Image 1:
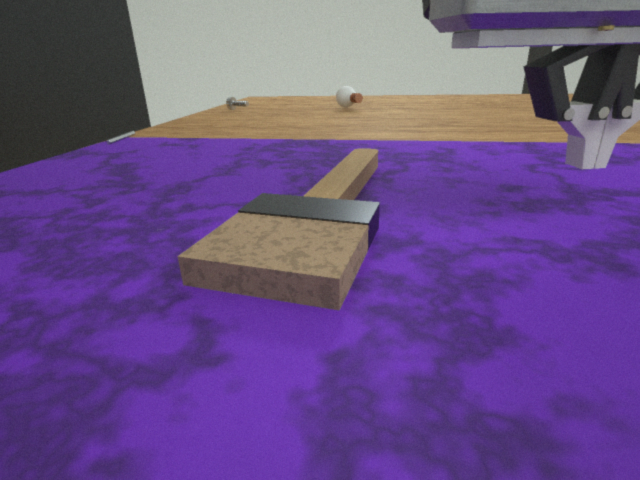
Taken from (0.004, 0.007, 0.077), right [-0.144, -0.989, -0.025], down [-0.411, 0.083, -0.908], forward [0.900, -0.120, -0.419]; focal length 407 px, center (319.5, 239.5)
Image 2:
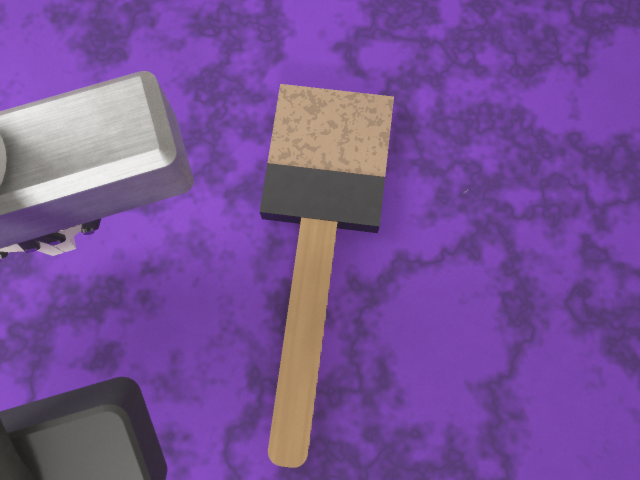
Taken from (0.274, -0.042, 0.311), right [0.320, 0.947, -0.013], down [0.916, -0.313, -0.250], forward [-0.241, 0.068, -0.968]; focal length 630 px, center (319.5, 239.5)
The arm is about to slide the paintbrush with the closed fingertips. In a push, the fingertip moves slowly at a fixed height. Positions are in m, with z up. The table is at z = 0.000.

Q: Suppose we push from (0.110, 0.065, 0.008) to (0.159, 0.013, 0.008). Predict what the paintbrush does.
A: It slides along with almost no turn.
